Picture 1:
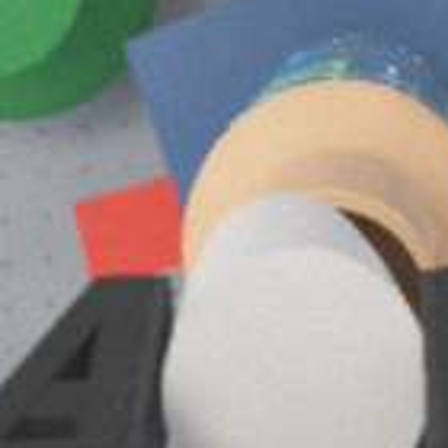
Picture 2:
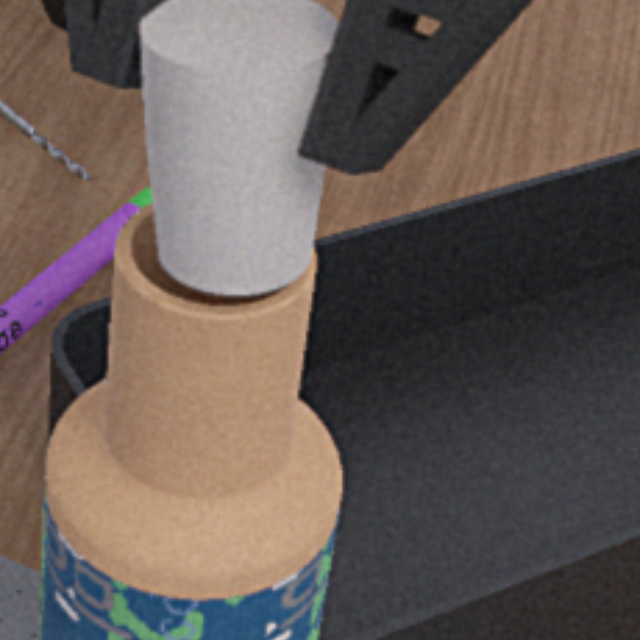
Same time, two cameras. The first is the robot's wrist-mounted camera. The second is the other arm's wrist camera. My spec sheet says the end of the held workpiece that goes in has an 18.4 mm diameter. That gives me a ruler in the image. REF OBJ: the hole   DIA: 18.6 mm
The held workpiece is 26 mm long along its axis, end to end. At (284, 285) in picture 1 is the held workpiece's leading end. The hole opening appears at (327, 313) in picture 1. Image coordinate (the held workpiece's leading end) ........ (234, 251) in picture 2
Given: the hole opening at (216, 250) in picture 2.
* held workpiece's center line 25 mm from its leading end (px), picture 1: (296, 381)
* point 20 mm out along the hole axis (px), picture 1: (317, 375)
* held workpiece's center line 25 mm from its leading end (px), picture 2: (239, 37)
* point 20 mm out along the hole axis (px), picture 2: (231, 97)
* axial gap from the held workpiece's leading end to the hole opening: 4 mm
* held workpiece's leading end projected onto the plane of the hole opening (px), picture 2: (231, 278)
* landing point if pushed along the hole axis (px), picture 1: (286, 276)
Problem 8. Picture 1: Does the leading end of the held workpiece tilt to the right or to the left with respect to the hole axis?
left
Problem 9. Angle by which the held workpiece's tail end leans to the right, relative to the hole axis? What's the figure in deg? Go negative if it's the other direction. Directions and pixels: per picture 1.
6
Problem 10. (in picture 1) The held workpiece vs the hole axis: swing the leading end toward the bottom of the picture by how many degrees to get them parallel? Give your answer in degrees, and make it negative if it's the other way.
3
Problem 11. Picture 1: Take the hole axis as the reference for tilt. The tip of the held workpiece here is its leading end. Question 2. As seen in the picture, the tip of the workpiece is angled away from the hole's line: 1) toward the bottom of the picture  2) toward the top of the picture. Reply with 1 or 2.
2
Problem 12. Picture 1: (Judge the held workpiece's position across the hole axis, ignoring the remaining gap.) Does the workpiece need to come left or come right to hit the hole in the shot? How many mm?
Right, 4 mm
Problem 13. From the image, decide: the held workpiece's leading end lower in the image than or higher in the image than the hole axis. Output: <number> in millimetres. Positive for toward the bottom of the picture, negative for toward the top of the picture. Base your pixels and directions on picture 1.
-3
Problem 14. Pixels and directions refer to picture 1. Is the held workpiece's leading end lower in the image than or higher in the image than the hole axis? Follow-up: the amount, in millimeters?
higher, 3 mm
